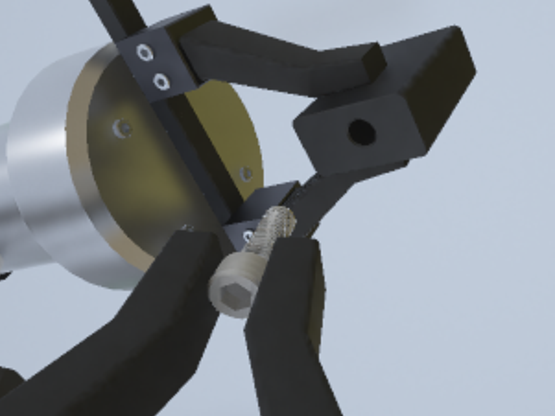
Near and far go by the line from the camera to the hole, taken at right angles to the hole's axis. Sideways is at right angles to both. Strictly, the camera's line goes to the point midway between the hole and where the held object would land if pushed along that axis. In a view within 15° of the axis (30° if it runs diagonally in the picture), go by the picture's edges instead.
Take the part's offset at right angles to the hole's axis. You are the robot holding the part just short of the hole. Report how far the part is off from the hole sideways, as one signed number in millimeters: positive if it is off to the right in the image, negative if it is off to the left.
-1.2 mm

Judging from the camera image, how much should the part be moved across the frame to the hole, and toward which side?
1.2 mm toward the right

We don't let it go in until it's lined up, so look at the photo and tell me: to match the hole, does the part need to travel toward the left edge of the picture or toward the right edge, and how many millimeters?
Toward the right edge, 1.2 mm

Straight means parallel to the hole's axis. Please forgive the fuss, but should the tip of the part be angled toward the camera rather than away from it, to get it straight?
Yes

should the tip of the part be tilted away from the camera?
no

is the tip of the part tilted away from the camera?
yes

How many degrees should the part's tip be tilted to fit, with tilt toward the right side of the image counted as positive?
6°
